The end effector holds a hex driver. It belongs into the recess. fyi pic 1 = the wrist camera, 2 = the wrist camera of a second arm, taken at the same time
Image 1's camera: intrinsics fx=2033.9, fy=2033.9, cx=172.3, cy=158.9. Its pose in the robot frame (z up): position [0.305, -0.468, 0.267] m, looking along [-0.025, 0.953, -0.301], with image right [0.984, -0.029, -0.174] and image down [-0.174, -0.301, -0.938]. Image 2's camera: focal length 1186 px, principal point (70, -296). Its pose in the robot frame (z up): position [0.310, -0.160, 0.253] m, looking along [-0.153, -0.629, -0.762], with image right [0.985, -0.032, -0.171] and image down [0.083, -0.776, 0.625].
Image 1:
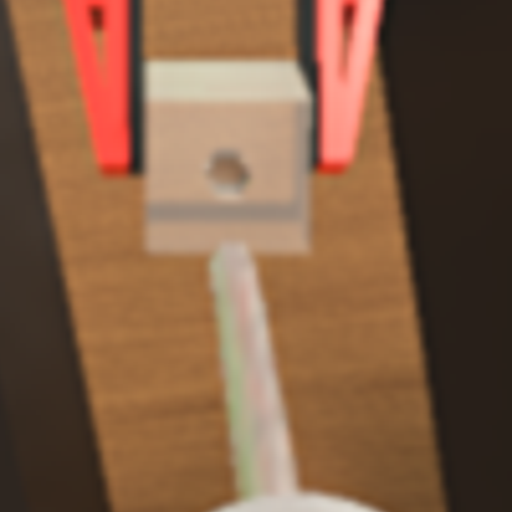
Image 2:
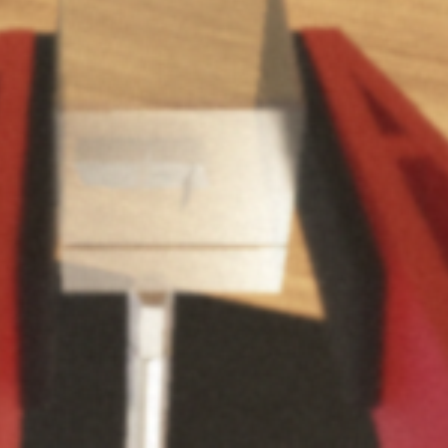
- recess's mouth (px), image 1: (228, 177)
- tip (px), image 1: (231, 261)
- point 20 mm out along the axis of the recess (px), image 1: (236, 223)
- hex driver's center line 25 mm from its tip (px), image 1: (244, 339)
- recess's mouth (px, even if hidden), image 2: (164, 197)
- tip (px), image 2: (151, 288)
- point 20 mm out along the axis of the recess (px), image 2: (158, 318)
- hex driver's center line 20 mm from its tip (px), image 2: (148, 388)
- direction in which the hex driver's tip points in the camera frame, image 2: [-0.02, -0.83, -0.56]
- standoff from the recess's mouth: 21.0 mm
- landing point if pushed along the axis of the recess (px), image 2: (156, 162)
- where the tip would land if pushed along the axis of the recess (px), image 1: (223, 209)
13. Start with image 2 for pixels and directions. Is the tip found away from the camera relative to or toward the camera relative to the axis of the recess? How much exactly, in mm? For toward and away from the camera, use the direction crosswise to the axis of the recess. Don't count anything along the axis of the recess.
away, 3.5 mm
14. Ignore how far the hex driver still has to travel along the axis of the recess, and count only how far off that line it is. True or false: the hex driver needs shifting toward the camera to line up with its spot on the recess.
True
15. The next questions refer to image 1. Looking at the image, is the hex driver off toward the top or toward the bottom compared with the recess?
It's off toward the bottom of the image.
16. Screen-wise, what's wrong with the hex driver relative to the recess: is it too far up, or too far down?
It's too far down on the screen.
